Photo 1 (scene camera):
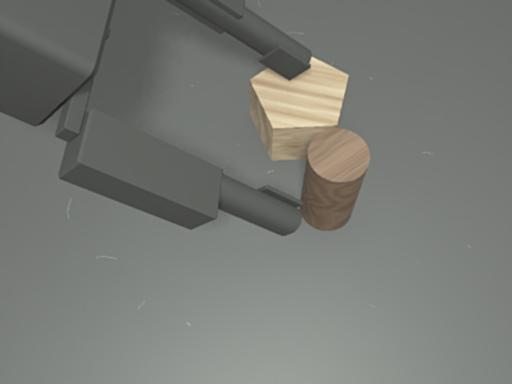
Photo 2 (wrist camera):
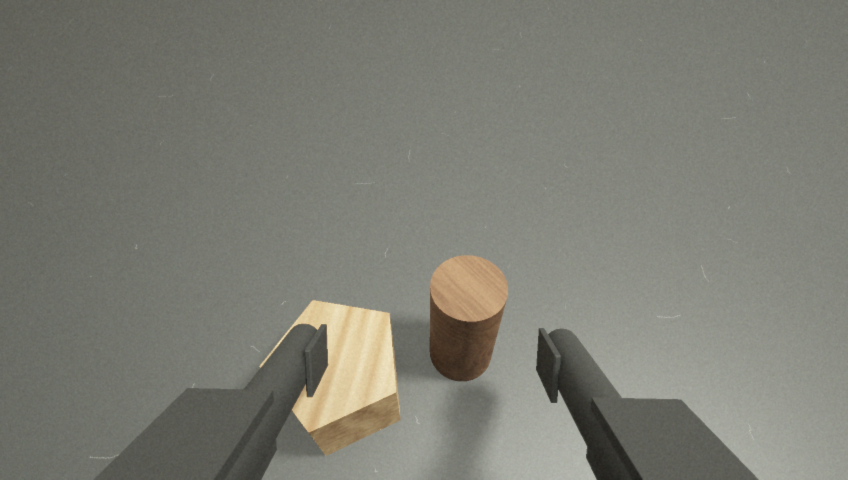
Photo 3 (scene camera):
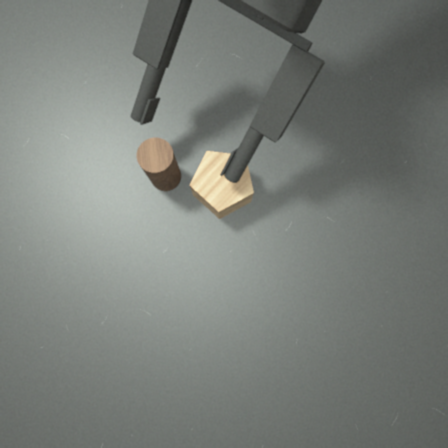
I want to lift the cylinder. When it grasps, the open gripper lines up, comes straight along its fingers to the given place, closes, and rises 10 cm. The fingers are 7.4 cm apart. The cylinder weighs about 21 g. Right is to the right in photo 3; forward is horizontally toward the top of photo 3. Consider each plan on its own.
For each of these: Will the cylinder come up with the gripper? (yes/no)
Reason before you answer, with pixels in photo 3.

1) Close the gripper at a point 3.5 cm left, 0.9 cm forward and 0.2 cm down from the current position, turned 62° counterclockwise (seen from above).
Open fingertips: (100, 159) and (182, 117)
Their height above the table: 4.5 cm
Way in: clear.
Between the pads: nothing. They close 0.4 cm short of it.
Answer: no

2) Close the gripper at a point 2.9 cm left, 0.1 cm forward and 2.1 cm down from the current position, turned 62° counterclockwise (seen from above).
Open fingertips: (114, 175) and (192, 135)
Their height above the table: 2.6 cm
Way in: clear.
The fingers overlap it by 0.8 cm from their tips.
They meet a corner or a slope.
That's too steep for friction to hold.
Answer: no

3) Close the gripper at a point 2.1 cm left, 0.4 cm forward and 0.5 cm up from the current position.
Open fingertips: (120, 116) and (196, 165)
Their height above the table: 5.2 cm
Way in: clear.
The fingers overlap it by 0.4 cm from their tips.
They meet a corner or a slope.
That's too steep for friction to hold.
Answer: no
